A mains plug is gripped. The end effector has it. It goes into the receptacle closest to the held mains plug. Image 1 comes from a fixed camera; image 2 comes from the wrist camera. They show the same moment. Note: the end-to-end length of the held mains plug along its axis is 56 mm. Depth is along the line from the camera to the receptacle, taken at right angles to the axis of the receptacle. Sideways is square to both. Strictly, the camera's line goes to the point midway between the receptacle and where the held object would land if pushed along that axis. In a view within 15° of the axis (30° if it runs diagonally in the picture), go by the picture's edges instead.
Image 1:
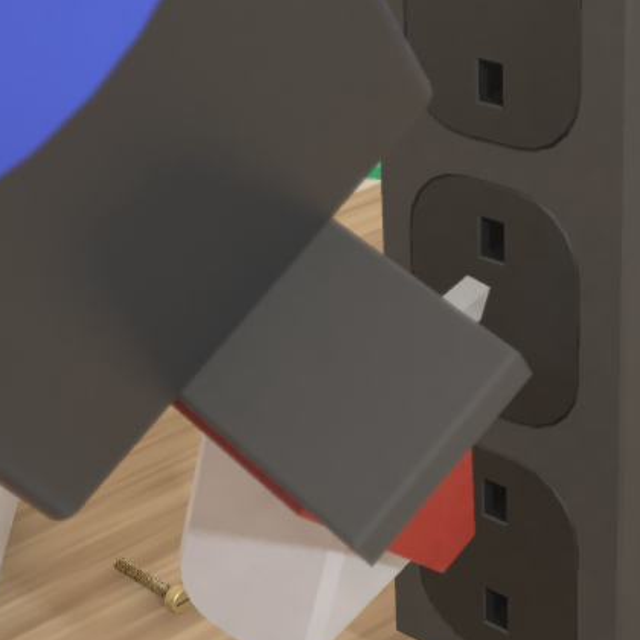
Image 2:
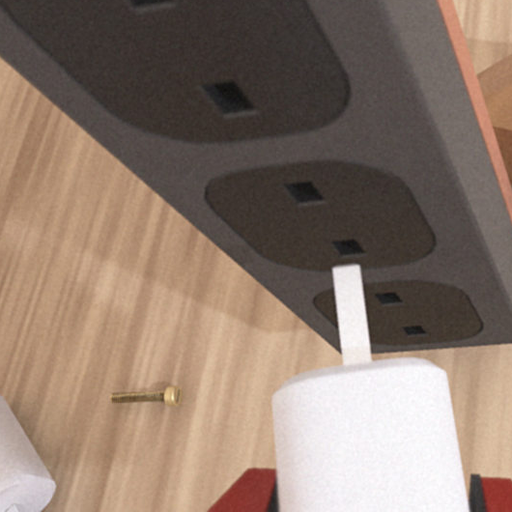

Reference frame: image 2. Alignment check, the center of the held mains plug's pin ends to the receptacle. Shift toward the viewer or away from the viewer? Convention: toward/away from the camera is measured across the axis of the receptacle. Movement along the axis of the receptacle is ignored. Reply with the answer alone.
toward
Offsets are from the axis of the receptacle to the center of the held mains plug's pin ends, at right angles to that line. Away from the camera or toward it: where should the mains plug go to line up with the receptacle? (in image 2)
Toward it
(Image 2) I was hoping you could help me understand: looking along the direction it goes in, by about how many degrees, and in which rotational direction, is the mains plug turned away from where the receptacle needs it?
17° clockwise
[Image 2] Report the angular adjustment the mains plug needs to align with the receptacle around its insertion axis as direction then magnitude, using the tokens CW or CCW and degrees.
CCW 17
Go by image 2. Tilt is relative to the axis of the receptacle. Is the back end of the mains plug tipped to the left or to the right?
right
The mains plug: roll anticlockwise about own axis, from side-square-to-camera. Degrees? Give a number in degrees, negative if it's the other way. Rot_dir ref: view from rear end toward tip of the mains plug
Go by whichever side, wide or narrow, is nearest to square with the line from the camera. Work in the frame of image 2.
-1
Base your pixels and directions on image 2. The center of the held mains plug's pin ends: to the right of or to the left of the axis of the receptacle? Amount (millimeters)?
right, 4.2 mm
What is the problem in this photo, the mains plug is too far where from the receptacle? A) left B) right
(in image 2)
B
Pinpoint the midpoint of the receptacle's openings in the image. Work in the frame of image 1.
(491,301)
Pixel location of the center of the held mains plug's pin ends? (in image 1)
(460,350)
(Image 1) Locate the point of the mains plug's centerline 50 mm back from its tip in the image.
(281,511)
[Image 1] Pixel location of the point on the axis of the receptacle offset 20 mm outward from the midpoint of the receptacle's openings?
(414,346)
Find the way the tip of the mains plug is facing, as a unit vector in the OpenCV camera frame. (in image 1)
[0.61, -0.35, 0.71]
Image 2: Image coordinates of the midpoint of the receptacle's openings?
(327,223)
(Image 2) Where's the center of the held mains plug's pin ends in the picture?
(348,297)
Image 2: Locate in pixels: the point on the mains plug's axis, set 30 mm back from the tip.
(369,479)
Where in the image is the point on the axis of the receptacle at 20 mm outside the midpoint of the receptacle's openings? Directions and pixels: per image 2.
(320,334)
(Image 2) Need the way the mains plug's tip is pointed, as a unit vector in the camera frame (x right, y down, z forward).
[-0.16, -0.90, 0.41]
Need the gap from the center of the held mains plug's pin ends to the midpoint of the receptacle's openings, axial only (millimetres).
13.1 mm
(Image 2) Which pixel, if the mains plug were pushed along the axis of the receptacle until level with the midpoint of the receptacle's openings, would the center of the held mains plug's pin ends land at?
(351,227)
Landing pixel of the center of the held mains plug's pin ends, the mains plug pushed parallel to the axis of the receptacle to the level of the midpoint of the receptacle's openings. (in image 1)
(509,320)
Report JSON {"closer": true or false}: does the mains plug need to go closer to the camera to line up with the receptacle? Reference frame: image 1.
{"closer": false}
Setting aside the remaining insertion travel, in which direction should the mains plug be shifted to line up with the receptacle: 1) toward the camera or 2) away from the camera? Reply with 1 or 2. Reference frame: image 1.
2
